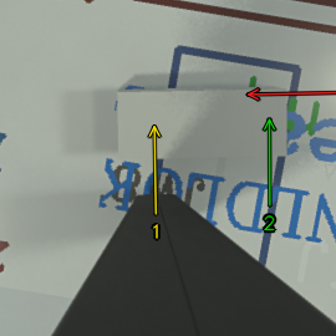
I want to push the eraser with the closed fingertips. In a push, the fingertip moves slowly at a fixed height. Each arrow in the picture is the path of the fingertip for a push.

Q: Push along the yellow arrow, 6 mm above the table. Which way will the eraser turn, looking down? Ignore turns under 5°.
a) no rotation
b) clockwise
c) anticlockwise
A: b
